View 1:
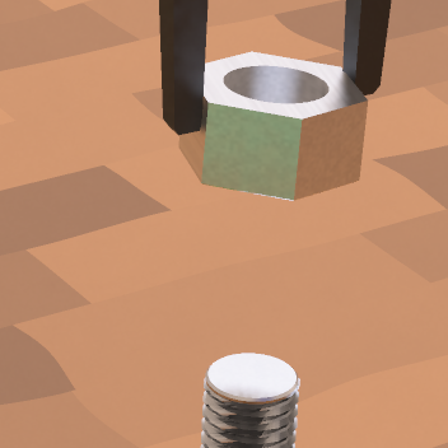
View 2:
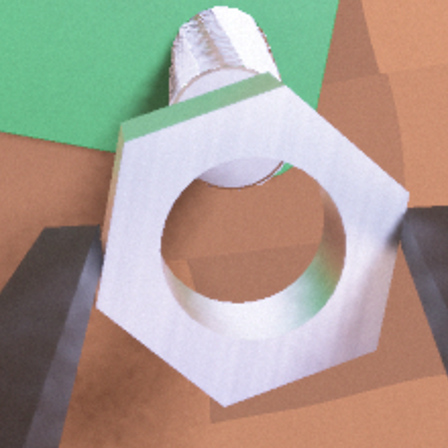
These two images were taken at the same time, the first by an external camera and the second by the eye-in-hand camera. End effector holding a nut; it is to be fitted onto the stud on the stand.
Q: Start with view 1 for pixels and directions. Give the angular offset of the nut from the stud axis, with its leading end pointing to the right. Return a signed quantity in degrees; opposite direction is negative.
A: -1.9
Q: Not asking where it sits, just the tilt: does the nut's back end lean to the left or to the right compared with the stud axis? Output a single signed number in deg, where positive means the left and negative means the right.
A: -1.9
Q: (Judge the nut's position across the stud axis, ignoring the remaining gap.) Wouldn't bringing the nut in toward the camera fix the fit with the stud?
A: No
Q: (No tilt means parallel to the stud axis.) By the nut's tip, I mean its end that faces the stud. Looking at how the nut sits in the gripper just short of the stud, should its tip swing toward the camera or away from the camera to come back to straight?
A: Its tip should swing 4.5° away from the camera.
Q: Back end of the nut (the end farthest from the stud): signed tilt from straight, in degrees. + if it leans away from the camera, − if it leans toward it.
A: 4.5°
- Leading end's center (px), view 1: [268, 164]
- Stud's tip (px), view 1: [252, 375]
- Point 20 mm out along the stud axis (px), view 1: [257, 289]
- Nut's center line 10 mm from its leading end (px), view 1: [272, 117]
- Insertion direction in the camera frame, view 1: [-0.05, 0.90, 0.43]
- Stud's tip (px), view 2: [231, 129]
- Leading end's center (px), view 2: [239, 220]
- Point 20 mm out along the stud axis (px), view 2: [235, 156]
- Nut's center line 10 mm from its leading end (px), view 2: [248, 237]
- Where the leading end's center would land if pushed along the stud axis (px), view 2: [229, 141]
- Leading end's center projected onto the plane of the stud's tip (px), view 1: [255, 380]
